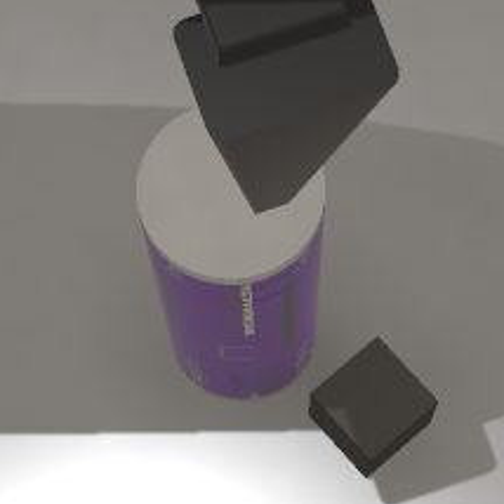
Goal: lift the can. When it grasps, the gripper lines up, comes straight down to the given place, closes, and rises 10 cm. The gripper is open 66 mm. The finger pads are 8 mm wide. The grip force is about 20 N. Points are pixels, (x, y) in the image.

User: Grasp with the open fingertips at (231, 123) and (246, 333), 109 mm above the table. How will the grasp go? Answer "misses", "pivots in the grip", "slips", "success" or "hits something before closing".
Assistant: success
